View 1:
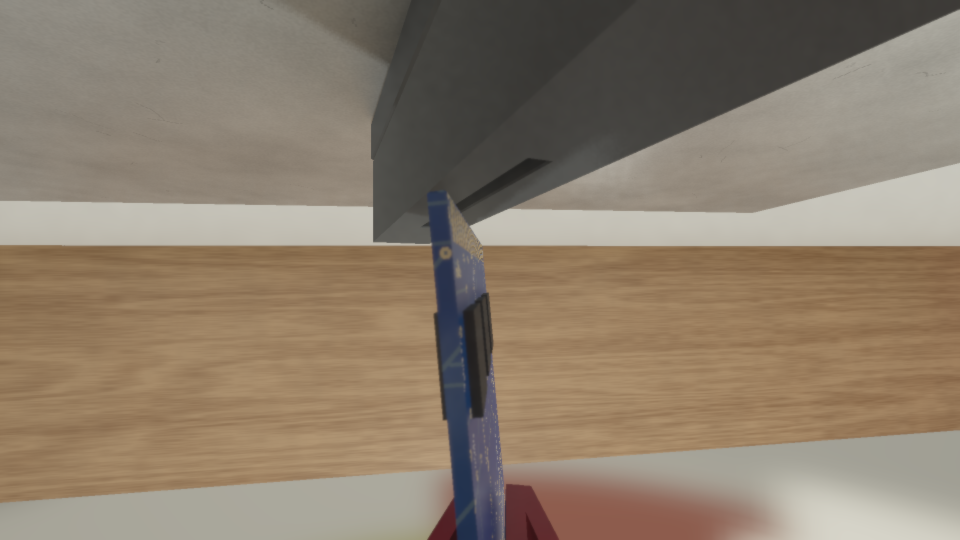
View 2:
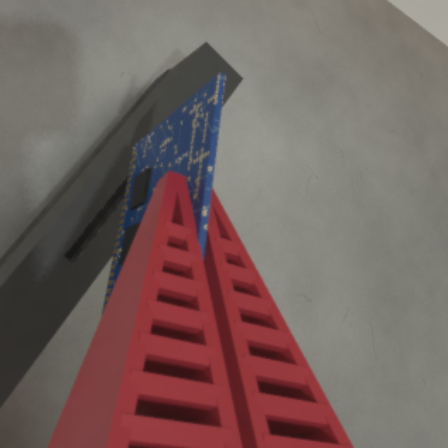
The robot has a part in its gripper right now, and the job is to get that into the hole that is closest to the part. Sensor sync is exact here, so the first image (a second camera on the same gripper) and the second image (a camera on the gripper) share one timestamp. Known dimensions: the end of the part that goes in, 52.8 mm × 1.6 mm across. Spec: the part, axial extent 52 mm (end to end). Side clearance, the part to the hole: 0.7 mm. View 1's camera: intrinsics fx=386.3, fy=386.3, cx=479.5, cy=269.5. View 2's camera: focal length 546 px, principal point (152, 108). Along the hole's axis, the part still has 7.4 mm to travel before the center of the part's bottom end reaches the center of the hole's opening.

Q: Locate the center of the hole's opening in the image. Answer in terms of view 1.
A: (464, 205)
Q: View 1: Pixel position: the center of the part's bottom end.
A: (467, 230)
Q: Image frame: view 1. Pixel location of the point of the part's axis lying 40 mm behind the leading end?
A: (492, 503)
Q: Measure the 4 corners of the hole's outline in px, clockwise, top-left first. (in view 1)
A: (420, 227), (528, 158), (549, 161), (432, 228)
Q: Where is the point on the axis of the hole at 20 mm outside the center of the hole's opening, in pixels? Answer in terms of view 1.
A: (465, 310)
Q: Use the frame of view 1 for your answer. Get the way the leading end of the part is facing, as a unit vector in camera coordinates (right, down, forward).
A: [-0.09, -1.00, 0.02]
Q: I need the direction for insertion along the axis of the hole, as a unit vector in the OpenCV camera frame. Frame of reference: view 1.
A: [-0.01, -1.00, 0.06]
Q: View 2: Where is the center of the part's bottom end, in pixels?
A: (119, 236)
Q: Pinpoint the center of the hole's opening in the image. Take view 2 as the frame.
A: (127, 185)
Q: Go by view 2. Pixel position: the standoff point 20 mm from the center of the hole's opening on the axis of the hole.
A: (157, 172)
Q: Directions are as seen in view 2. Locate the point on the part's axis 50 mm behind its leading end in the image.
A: (203, 196)
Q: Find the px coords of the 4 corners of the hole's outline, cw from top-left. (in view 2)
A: (172, 120), (179, 126), (73, 263), (64, 255)
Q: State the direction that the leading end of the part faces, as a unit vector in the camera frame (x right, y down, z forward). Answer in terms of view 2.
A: [-0.37, 0.36, 0.86]
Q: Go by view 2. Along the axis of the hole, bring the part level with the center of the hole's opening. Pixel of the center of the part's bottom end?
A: (109, 239)
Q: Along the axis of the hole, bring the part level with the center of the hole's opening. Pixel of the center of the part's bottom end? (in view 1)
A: (466, 180)
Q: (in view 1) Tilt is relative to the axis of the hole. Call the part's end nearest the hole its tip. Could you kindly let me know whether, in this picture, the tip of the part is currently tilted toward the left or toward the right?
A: The tip is tilted toward the left.
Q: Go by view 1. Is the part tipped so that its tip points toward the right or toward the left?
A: Its tip points toward the left.
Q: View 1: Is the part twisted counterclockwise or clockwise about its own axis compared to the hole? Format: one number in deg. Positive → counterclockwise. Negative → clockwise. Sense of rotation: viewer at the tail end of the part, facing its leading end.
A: 26
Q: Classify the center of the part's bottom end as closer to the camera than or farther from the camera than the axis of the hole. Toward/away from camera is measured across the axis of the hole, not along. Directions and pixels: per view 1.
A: closer
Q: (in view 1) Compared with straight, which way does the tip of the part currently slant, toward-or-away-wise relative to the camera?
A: Toward the camera
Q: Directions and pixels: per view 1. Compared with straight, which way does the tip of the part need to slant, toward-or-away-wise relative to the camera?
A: Away from the camera
